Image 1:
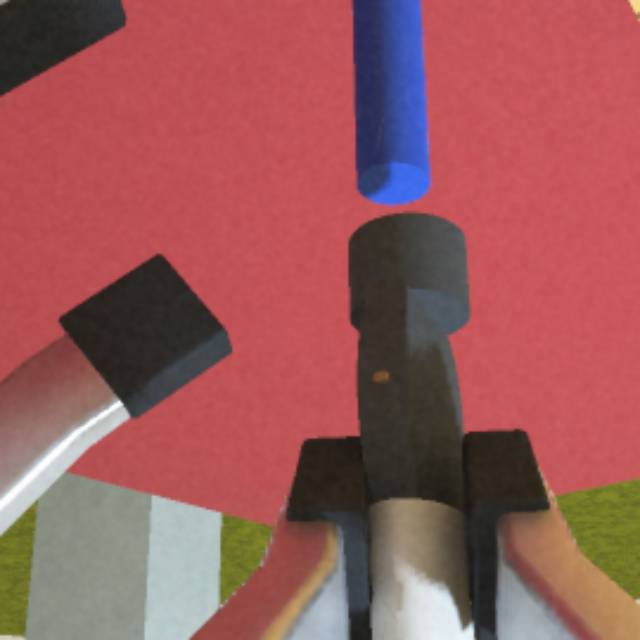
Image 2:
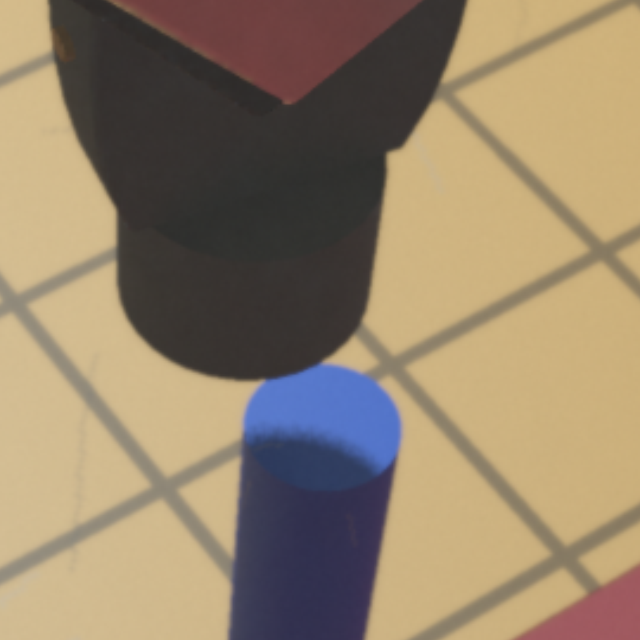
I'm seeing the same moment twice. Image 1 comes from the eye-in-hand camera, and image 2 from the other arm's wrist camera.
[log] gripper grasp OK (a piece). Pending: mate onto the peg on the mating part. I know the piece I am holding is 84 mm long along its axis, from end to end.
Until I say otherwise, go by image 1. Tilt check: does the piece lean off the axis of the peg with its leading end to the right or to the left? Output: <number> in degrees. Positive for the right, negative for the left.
0

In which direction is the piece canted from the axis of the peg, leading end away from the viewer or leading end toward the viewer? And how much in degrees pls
0°

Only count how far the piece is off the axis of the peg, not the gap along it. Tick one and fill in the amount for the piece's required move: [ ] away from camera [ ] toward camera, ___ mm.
Away from camera, 6 mm
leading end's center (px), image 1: (407, 242)
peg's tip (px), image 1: (393, 184)
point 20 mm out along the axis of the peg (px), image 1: (398, 309)
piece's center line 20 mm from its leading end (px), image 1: (412, 380)
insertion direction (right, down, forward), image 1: [-0.04, -0.94, 0.35]
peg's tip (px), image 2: (322, 426)
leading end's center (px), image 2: (243, 283)
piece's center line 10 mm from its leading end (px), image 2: (251, 170)
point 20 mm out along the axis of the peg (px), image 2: (348, 222)
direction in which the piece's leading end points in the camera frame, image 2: [-0.02, 0.52, 0.86]
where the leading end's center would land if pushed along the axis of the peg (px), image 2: (234, 411)
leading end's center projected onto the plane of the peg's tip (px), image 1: (403, 160)

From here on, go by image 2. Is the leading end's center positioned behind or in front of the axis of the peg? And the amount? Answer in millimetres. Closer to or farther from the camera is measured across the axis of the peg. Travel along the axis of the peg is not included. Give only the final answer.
1 mm behind
